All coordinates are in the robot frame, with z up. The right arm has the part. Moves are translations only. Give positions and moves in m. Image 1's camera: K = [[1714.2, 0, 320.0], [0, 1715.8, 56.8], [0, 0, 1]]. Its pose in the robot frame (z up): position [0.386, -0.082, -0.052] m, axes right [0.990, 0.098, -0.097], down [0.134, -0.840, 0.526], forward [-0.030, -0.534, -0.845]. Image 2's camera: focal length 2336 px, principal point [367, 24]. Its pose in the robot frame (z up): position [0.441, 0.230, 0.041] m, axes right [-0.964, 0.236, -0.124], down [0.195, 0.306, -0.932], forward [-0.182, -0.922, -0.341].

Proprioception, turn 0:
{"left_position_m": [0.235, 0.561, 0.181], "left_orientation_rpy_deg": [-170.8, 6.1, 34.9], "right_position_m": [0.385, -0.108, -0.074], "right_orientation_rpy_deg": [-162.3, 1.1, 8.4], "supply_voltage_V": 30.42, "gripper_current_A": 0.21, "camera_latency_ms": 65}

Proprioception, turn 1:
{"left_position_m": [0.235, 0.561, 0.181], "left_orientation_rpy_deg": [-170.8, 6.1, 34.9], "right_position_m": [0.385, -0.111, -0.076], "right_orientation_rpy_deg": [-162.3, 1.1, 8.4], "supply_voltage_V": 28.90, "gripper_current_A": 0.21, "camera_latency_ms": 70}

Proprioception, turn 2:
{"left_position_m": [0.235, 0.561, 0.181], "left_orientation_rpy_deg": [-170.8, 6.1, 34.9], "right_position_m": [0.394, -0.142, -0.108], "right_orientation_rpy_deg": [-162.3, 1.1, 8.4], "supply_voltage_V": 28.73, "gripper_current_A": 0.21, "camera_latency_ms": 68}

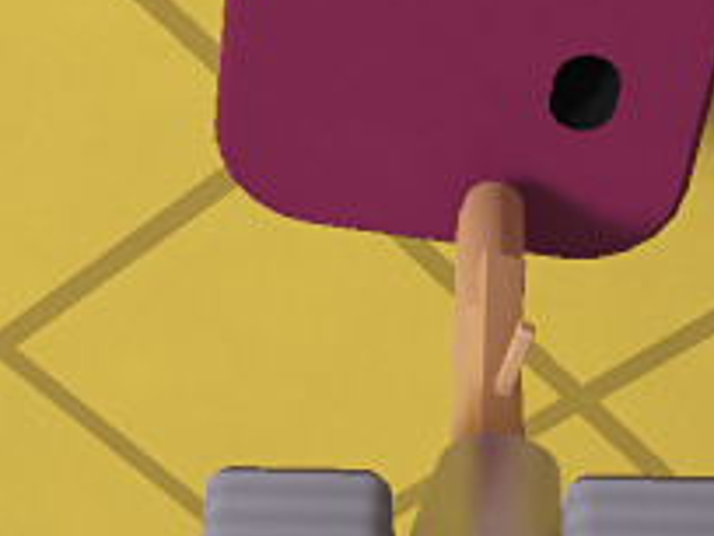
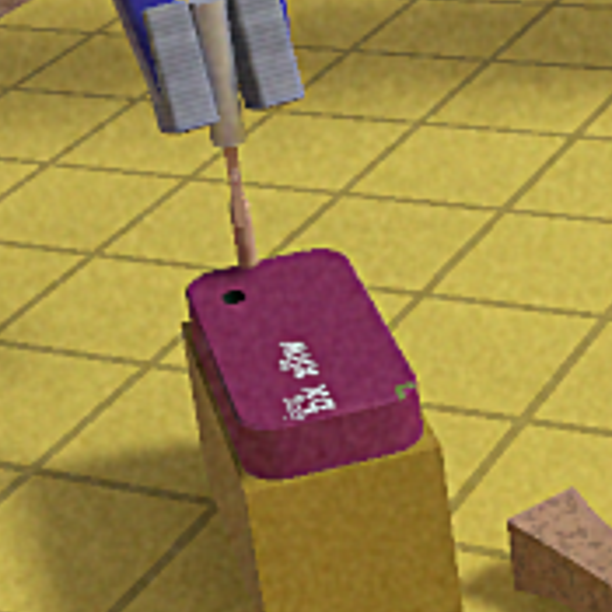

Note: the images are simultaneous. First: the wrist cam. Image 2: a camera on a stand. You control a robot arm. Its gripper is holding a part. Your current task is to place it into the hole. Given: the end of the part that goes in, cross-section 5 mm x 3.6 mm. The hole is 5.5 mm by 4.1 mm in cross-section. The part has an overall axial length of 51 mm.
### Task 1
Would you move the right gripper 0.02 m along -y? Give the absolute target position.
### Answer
[0.394, -0.162, -0.108]
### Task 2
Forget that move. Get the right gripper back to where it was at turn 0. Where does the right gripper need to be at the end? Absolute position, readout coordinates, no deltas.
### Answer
[0.385, -0.108, -0.074]
